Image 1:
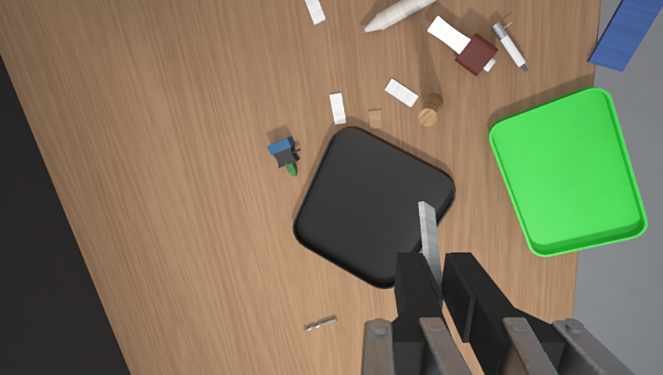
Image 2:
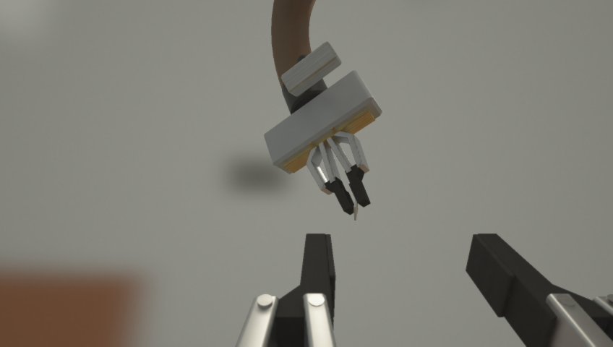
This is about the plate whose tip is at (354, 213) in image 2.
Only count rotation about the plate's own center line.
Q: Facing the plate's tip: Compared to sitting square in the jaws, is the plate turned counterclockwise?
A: No
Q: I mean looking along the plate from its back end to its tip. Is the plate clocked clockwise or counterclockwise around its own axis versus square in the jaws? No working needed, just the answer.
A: Counterclockwise
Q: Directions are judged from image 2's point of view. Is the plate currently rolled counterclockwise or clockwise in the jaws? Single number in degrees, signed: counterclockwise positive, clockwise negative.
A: -31
